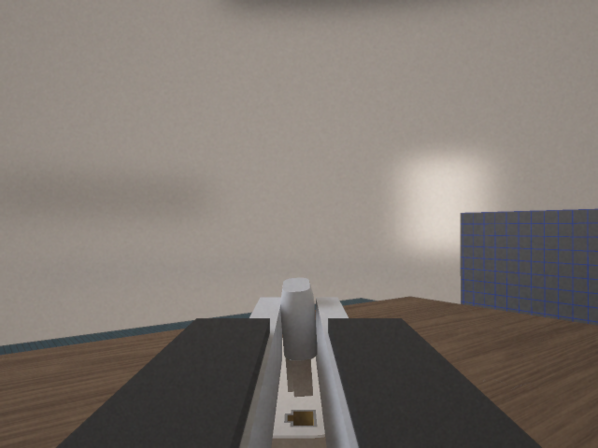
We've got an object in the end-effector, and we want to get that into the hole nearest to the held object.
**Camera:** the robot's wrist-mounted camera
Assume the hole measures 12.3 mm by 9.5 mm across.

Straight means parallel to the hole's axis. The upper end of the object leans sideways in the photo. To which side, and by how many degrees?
Left, 3.6°
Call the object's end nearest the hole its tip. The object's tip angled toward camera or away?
away
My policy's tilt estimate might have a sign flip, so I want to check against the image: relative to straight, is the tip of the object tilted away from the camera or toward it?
The tip is tilted away from the camera.
